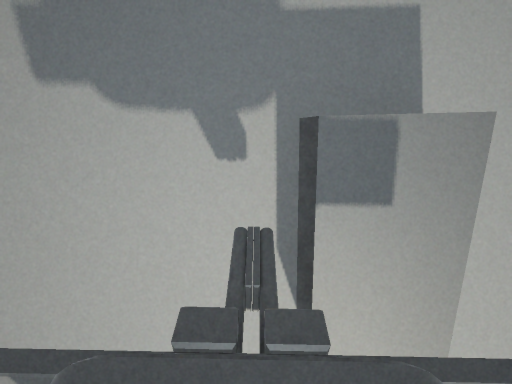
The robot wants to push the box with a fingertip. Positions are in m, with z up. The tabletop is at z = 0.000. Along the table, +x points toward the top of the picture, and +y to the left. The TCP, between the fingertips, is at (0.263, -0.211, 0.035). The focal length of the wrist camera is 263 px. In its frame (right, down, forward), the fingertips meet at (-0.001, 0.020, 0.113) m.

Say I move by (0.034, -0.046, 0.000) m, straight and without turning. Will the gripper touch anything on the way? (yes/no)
yes

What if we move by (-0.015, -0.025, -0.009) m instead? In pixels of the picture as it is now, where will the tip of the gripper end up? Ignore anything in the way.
(307, 260)

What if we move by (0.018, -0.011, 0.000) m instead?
(281, 197)
